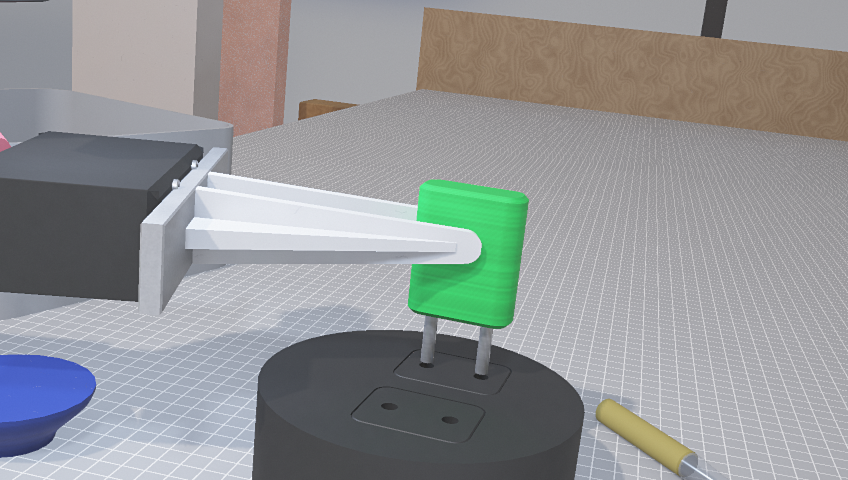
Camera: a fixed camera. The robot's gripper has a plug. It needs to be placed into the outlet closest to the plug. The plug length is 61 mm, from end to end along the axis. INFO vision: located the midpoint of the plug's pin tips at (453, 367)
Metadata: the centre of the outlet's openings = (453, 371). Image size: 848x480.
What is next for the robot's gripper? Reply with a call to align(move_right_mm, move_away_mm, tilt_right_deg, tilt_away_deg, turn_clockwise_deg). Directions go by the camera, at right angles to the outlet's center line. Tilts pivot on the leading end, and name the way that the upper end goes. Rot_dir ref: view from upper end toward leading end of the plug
align(0.1, 0.0, 0, 0, 0)
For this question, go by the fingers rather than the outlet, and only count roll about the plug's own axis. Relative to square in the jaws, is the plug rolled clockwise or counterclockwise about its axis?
Clockwise
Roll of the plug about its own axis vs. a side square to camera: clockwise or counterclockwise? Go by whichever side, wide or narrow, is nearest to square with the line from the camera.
Clockwise
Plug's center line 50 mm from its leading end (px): (470, 222)
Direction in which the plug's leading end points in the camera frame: [-0.10, 0.96, 0.24]
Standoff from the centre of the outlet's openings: 1.1 mm
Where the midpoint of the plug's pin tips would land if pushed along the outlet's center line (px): (453, 370)
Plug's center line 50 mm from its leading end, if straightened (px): (470, 222)
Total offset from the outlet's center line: 0.1 mm
